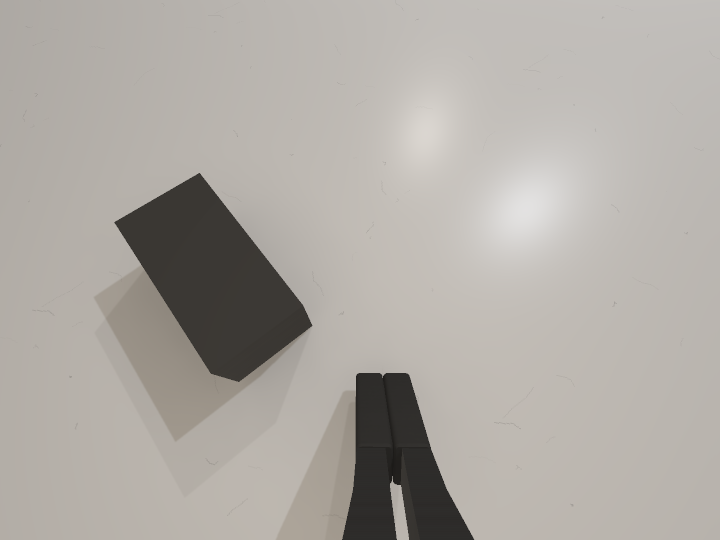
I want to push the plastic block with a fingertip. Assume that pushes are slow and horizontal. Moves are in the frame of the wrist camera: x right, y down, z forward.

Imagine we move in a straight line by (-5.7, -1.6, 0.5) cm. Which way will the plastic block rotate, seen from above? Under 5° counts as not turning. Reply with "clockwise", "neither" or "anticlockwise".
clockwise

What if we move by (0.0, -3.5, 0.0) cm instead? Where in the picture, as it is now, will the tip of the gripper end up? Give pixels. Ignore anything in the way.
(382, 289)

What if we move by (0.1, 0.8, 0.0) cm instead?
(384, 411)
